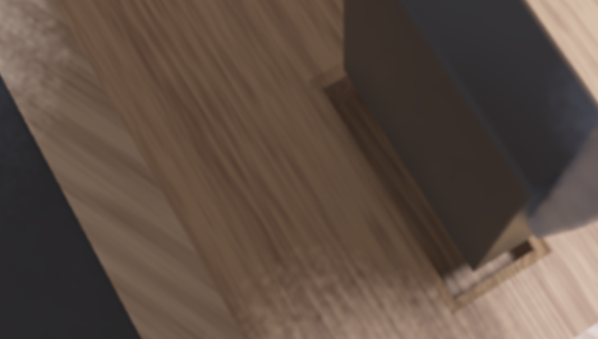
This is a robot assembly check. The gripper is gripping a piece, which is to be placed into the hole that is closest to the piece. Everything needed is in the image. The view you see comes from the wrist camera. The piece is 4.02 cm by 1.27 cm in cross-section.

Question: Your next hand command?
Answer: It's lined up and straight, so guide it straight in.
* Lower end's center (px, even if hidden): (438, 150)
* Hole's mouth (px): (426, 164)
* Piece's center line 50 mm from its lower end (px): (476, 34)
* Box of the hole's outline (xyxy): [321, 41, 536, 298]
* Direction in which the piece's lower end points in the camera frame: [-0.02, 0.30, 0.96]
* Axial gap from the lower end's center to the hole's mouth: 8.7 mm
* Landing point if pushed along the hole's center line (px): (434, 163)
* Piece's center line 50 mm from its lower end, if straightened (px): (476, 34)
